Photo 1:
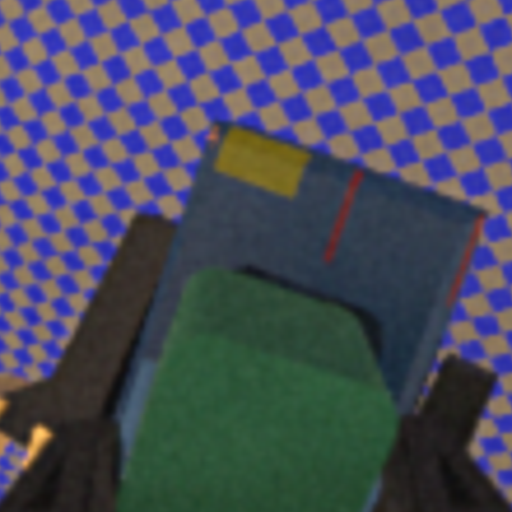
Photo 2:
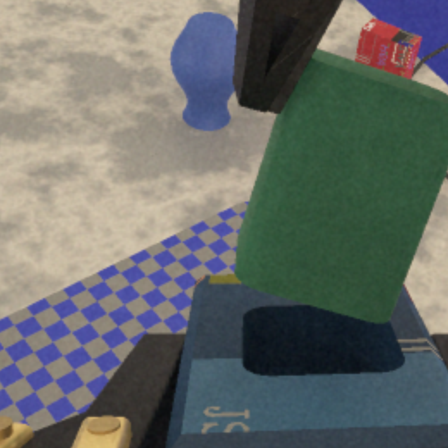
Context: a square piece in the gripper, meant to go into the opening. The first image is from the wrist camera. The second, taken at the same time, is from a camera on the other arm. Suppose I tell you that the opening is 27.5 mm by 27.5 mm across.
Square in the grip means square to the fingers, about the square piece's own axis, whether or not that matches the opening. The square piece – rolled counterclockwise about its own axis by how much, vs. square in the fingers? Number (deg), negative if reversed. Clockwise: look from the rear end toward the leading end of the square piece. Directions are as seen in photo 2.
-20

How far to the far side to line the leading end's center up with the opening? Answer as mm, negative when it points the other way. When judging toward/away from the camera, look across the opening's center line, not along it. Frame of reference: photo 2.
-1

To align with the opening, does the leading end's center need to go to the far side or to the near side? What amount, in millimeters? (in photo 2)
1 mm to the near side

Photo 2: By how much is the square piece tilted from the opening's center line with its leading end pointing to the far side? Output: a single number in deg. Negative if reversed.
-1

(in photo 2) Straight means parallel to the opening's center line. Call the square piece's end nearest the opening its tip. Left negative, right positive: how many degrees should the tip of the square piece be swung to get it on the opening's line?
18°
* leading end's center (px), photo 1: (252, 373)
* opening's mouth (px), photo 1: (281, 369)
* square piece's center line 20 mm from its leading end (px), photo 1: (253, 419)
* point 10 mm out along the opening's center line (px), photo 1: (264, 381)
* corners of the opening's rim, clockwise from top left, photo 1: (230, 256), (393, 319), (332, 479), (176, 413)
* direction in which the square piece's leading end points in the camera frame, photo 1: [0.01, -0.04, 1.00]
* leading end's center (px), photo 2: (309, 274)
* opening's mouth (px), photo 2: (319, 336)
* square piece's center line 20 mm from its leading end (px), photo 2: (347, 169)
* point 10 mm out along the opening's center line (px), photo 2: (319, 284)
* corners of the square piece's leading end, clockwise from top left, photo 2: (238, 229), (371, 267), (394, 328), (233, 283)
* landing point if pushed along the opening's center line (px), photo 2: (309, 334)
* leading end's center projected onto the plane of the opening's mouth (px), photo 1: (273, 359)

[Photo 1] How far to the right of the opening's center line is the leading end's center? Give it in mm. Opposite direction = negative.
-1

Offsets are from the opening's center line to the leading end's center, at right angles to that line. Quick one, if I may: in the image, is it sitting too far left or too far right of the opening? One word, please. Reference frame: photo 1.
left
